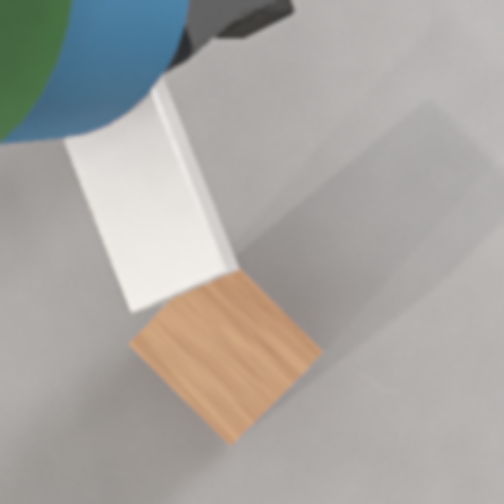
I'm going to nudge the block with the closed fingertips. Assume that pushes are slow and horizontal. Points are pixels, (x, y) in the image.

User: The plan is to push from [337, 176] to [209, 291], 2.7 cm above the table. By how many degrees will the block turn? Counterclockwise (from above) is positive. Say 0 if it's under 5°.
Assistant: 57
